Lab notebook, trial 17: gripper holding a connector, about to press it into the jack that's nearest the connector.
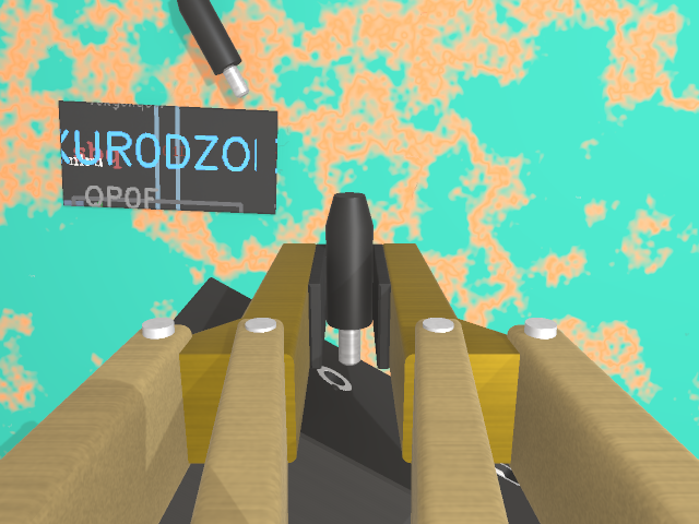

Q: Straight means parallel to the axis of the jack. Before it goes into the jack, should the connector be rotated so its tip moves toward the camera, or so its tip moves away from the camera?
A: It should be rotated so its tip moves toward the camera.
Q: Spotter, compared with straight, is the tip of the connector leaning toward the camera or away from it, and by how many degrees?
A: Away from the camera, 13°
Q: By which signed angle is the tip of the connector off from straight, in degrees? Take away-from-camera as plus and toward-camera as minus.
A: +13°
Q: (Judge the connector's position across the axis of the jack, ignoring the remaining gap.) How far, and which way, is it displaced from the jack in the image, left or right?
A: 1.1 mm right
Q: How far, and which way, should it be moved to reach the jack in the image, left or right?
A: 1.1 mm left
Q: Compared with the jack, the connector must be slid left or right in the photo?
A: Left
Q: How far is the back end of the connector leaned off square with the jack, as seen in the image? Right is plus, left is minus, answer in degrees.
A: -29°
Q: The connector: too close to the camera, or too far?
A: Too far
